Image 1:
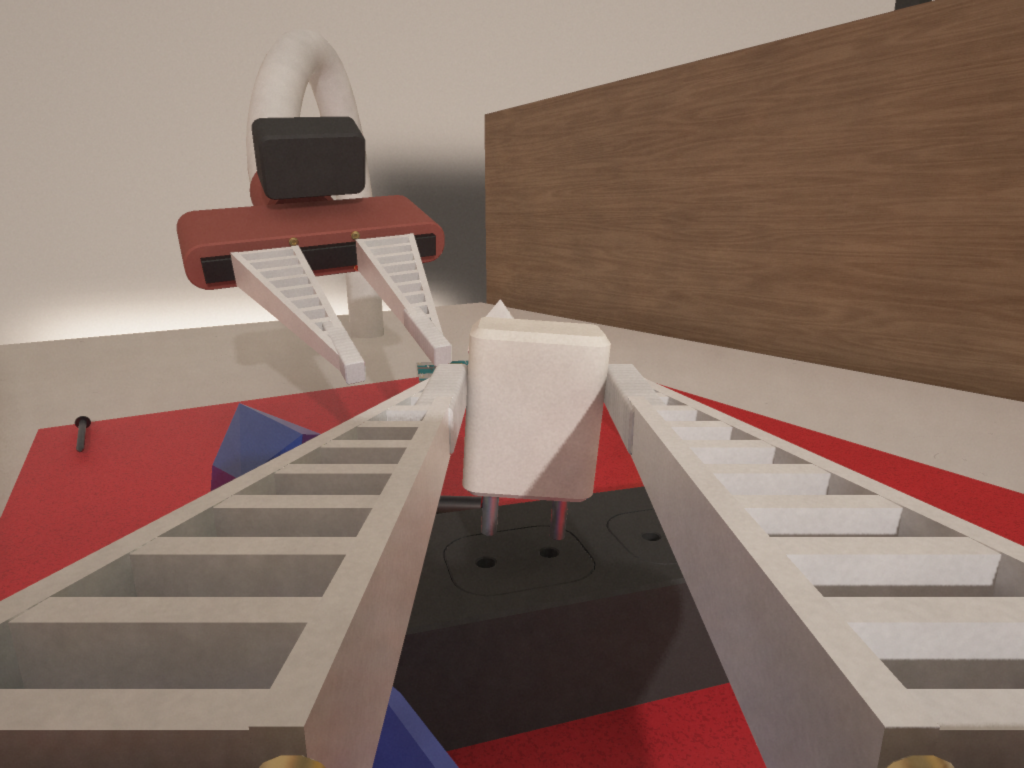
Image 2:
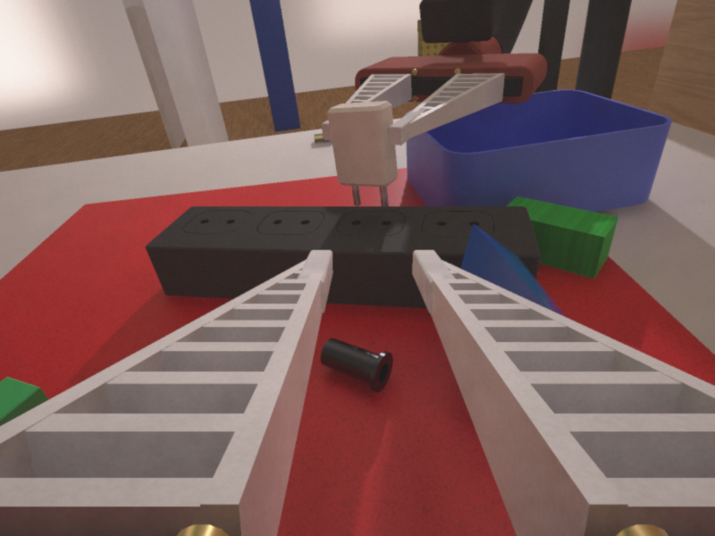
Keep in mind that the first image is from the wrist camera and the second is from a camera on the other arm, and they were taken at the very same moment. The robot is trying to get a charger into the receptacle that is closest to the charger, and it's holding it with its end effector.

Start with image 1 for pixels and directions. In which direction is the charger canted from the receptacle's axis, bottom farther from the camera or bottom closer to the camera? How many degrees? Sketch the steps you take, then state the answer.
If it were straight, the charger would be seen about 61° from end-on
It's seen about 59° from end-on
Its upper end leans 61 - 59 = 2° closer to the camera, so its bottom points farther from the camera
So: farther, 2°
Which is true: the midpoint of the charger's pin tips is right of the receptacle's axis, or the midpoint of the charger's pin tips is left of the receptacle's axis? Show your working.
Bottom at [522, 535], receptacle at [518, 557]
Gap along the axis ≈ 9.4 mm
Pushed straight in, it lands at [522, 565]
Its miss has a component of 4.7 px right
Scale that way ≈ 3.5 px/mm
Offset = 4.7 / 3.5 = 1.3 mm
So: right
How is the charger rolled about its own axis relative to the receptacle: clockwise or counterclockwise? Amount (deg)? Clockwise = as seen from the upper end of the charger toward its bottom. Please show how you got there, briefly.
Across its bottom, its midline runs from [481, 532] to [564, 537]
Matched to the receptacle, that would run from [482, 539] to [561, 531]
So it's rolled about 17° clockwise
So: clockwise, 17°
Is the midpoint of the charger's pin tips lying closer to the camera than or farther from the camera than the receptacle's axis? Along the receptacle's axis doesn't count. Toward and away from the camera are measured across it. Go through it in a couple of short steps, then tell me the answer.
Image 1: bottom at [522, 535], receptacle at [518, 557]
Image 2: bottom at [371, 205], receptacle at [371, 222]
Let g be the gap along the axis, d the offset away from image 1's camera, and s the offset to the right in image 1
s ≈ 1.3 mm
In image 1 it looks 5.9 mm out along the axis: 0.86 g + 0.51 d = 5.9
In image 2 it looks 10.3 mm out along the axis: 0.89 g - 0.4 d + 0.22 s = 10.3
Solving: g = 9.4 mm, d = -4.2 mm
So: closer
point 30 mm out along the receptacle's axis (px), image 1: [518, 459]
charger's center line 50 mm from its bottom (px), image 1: [537, 362]
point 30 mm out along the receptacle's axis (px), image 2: [367, 176]
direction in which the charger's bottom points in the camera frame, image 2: [0.13, 0.87, 0.47]
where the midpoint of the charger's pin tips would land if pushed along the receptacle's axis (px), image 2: [372, 219]
